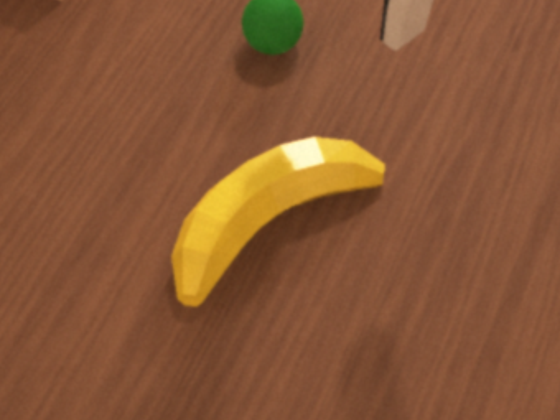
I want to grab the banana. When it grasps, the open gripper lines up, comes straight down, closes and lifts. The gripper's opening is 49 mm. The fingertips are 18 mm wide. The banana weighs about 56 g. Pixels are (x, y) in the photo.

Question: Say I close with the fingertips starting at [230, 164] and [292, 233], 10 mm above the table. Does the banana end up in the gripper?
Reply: Yes.
